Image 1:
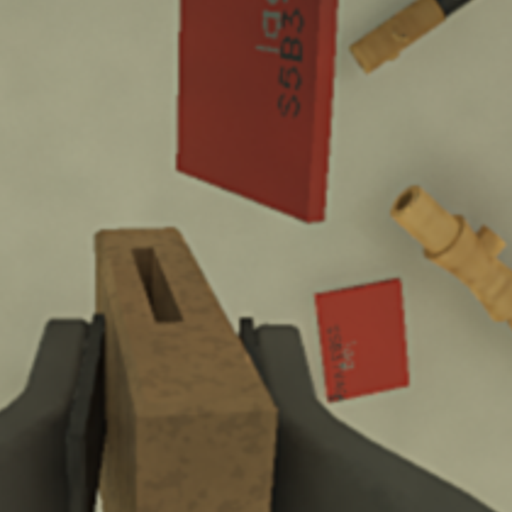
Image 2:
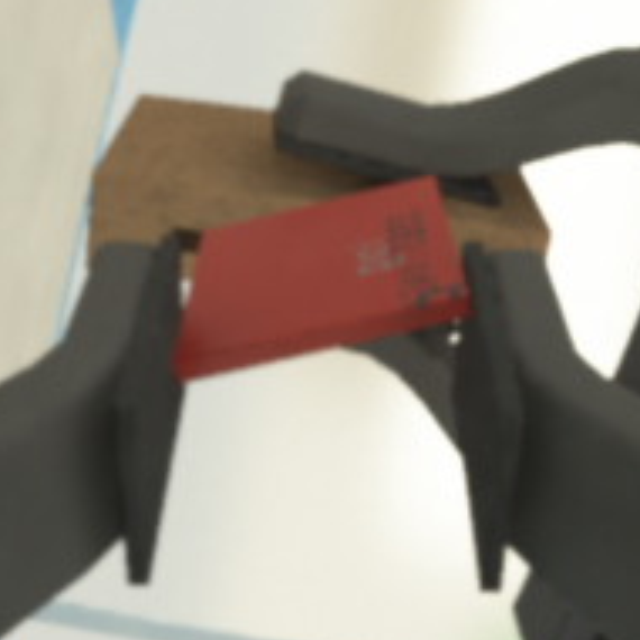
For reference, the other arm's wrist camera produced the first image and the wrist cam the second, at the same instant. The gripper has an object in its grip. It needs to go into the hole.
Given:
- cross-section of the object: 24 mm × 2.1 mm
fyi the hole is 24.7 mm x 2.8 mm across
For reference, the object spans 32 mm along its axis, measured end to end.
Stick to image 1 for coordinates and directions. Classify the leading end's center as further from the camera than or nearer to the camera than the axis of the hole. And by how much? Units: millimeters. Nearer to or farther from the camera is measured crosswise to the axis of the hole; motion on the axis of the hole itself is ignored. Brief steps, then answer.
Image 1: leading end at (243, 194), hole at (154, 280)
Image 2: leading end at (320, 211), hole at (281, 252)
Let g be the gap along the axis, d the offset away from image 1's camera, and s the offset to the right in image 1
s ≈ 9.2 mm
In image 1 it looks 9.1 mm out along the axis: 0.95 g + 0.33 d - 0.02 s = 9.1
In image 2 it looks 3.5 mm across the axis (right is positive): -0.98 d + 0.21 s = 3.5
Solving: g = 10.3 mm, d = -1.6 mm
Final answer: nearer, 1.6 mm

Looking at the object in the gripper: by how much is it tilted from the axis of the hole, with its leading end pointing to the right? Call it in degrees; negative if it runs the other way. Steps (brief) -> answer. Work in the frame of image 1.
Leading end at (243, 194)
10 mm back along its center line: (247, 98)
If it were straight, that would be at (246, 98)
The difference has a component of 0.6 px to the right
At about 9.99 px/mm, that's 0.6 / 9.99 = 0.1 mm
Its rear end leans asin(0.1 / 10) = 1° that way, so its leading end points to the left
Final answer: -1

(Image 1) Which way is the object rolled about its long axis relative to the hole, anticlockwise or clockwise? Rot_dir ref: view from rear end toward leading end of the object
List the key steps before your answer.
Across its leading end, its midline runs from (235, 195) to (251, 193)
Matched to the hole, that would run from (233, 194) to (253, 194)
So it's rolled about 22° anticlockwise
Final answer: anticlockwise

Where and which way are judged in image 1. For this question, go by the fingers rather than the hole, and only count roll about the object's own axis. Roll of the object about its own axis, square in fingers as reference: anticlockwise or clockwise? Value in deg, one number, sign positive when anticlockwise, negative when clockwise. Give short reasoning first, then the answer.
Across its leading end, its midline runs from (235, 195) to (251, 193)
Square in the fingers, that would run from (233, 194) to (253, 194)
So it's rolled about 15° anticlockwise
Final answer: 15
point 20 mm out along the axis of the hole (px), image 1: (155, 96)
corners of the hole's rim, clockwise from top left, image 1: (129, 248), (153, 247), (184, 322), (155, 323)
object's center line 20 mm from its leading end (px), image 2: (320, 284)
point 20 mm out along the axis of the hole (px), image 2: (275, 324)
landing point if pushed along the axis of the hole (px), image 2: (320, 182)
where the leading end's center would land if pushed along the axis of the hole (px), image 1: (239, 288)
